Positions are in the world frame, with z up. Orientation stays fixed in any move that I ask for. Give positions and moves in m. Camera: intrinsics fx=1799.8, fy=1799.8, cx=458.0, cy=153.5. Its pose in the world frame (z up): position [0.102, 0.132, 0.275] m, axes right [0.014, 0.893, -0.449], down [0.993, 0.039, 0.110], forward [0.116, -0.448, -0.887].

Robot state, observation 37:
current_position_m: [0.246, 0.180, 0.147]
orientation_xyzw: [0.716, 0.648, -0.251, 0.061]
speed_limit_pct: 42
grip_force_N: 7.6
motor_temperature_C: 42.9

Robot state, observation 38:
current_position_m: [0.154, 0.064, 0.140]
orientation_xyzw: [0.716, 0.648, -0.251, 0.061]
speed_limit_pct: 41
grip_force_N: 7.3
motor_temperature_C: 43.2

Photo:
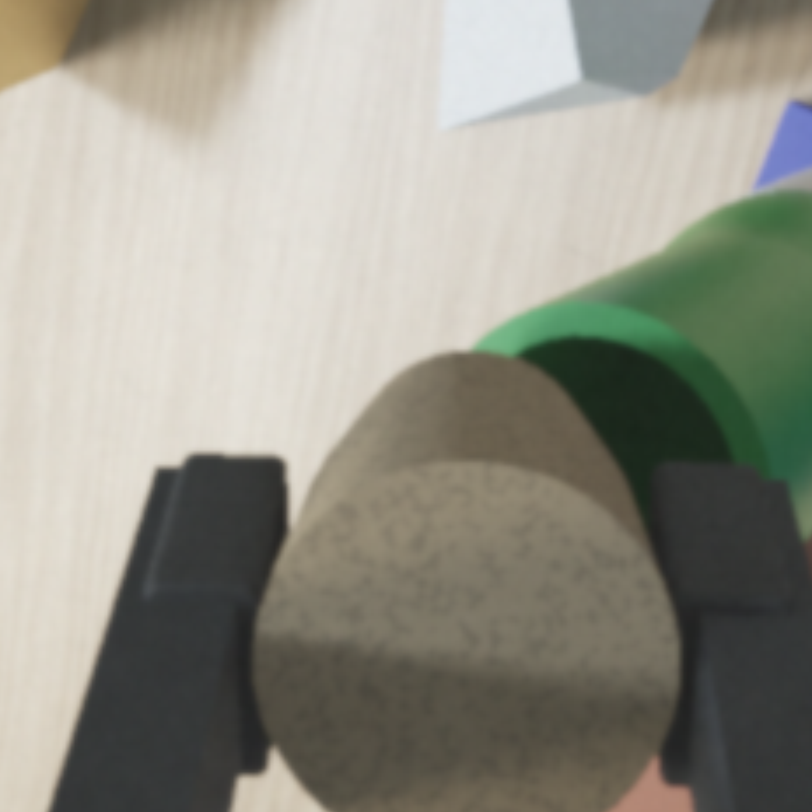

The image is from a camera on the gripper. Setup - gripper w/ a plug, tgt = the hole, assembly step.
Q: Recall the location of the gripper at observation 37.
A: [0.246, 0.180, 0.147]
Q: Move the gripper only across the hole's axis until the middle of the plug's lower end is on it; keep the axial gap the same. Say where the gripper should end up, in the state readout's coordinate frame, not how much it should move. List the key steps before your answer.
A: Now at [0.154, 0.064, 0.140]
Move by [0.003, 0.010, 0.000]
x: 0.154 + 0.003 = 0.157
y: 0.064 + 0.010 = 0.074
z: 0.140 + 0.000 = 0.140
=> [0.157, 0.074, 0.140]
